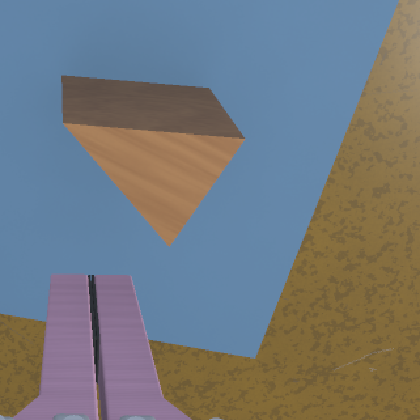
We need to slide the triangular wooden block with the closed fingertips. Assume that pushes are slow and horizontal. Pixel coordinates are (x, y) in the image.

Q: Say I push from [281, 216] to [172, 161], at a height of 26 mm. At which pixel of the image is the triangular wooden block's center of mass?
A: [148, 140]

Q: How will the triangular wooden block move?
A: It slides along with almost no turn.
